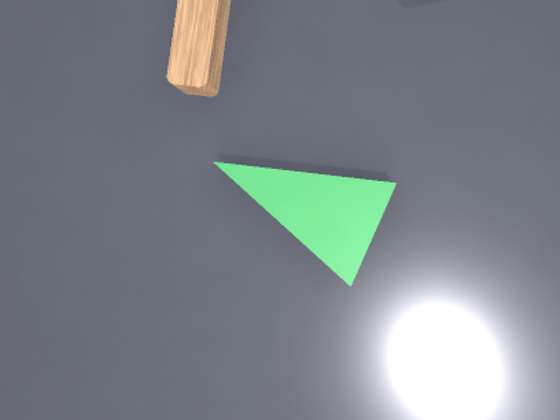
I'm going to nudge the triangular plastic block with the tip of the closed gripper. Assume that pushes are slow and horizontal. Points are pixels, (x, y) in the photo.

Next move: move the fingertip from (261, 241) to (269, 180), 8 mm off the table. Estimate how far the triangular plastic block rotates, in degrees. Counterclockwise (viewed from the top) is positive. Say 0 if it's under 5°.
-26
